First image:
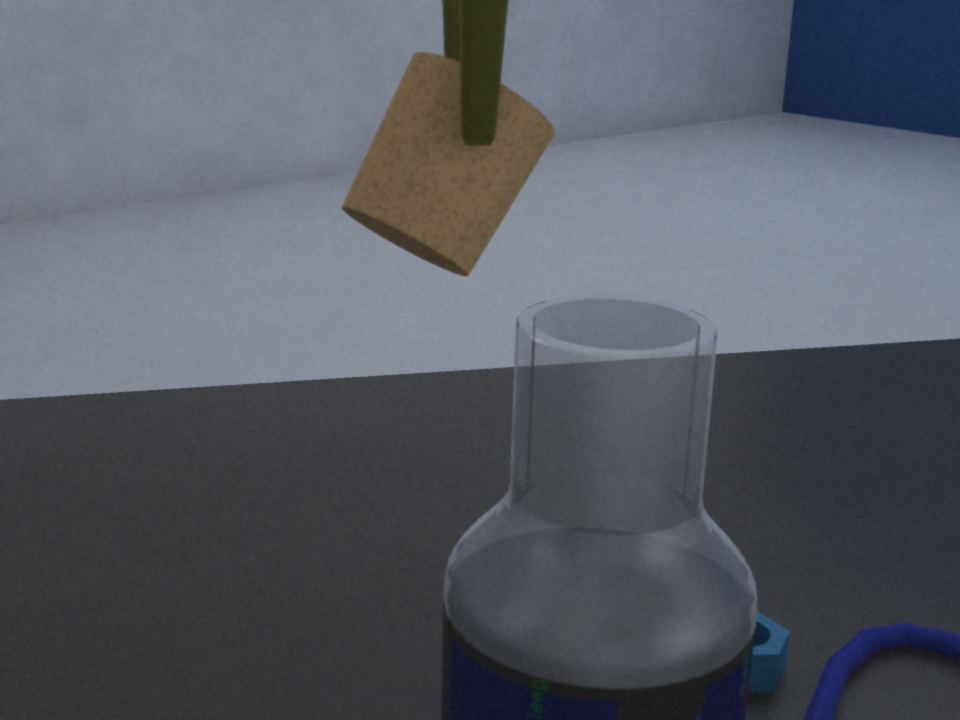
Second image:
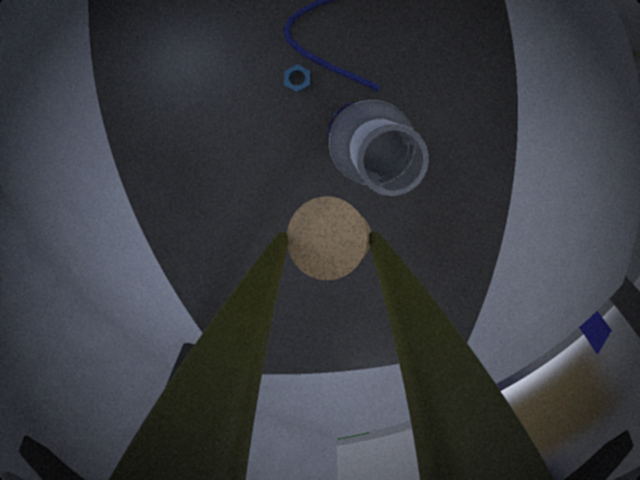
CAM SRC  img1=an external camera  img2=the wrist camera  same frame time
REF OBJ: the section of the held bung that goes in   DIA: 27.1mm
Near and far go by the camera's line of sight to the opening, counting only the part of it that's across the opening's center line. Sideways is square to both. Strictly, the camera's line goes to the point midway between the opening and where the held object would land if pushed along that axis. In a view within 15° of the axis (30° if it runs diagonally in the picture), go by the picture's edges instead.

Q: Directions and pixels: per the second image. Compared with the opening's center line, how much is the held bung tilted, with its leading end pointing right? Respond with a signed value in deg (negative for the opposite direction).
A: 3

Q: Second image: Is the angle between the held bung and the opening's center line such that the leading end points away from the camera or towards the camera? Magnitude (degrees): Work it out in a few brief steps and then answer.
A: Leading end at (343, 237)
20 mm back along its center line: (332, 238)
If it were straight, that would be at (347, 263)
The difference has a component of 24.9 px towards the camera
At about 2.23 px/mm, that's 24.9 / 2.23 = 11.2 mm
Its rear end leans asin(11.2 / 20) = 34° that way, so its leading end points away from the camera
Answer: 34° away

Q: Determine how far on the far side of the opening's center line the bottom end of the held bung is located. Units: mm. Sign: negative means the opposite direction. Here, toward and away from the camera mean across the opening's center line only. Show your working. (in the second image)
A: The second image: leading end at (343, 237), opening at (394, 161)
The first image: leading end at (405, 242), opening at (616, 322)
Let g be the gap along the axis, d the offset away from the second image's camera, and s the offset to the right in the second image
s ≈ -34.8 mm
In the second image it looks 5.4 mm out along the axis: 0.35 g + 0.84 d + 0.42 s = 5.4
In the first image it looks 12.0 mm out along the axis: 0.95 g - 0.19 d - 0.23 s = 12.0
Solving: g = 8.3 mm, d = 20.4 mm
Answer: 20.4

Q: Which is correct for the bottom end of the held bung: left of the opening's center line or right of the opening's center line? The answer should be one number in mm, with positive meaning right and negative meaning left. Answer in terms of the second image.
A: -34.8

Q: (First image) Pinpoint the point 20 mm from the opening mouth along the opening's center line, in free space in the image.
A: (623, 203)

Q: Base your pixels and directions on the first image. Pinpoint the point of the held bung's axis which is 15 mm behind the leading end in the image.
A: (444, 167)

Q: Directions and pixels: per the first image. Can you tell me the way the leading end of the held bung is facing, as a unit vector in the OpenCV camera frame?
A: [-0.47, 0.88, -0.05]

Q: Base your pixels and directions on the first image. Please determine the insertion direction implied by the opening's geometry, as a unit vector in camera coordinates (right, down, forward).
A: [-0.03, 0.94, 0.33]

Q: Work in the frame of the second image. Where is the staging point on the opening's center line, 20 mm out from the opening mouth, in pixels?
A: (408, 174)

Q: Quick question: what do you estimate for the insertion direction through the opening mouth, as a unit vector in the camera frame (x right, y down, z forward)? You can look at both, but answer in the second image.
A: [0.01, -0.52, 0.86]

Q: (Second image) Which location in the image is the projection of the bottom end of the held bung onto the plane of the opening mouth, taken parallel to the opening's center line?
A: (342, 228)

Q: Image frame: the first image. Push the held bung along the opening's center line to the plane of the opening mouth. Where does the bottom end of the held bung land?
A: (404, 286)

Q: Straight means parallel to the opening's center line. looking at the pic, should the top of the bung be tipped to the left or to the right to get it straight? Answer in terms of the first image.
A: left

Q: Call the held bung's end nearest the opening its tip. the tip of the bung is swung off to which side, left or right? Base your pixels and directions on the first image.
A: left
